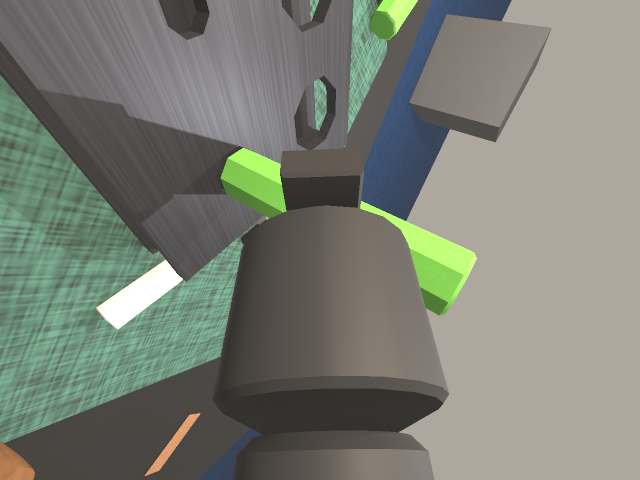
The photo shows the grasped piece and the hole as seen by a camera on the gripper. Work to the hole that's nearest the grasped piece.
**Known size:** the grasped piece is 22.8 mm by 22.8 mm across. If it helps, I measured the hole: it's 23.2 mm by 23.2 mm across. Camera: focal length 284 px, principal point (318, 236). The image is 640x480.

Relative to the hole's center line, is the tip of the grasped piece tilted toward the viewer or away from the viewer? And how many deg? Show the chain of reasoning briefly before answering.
If it were straight, the grasped piece would be seen about 47° from end-on
It's seen about 47° from end-on
Its tail end leans 47 - 47 = 0°
Answer: 0°
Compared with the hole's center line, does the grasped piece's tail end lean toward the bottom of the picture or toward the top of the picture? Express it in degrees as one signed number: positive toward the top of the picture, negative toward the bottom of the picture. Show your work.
Tip at (240, 172)
50 mm back along its center line: (324, 215)
If it were straight, that would be at (324, 215)
The difference has a component of 0.0 px toward the bottom of the picture
At about 2.45 px/mm, that's 0.0 / 2.45 = 0.0 mm
Its tail end leans asin(0.0 / 50) = 0° that way
Answer: 0
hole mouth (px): (237, 171)
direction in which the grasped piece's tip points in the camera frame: [-0.80, -0.44, 0.41]
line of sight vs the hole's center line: 47°
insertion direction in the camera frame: [-0.80, -0.44, 0.40]
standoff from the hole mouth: 1.6 mm
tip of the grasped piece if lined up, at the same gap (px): (240, 172)
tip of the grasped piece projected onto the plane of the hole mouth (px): (237, 171)
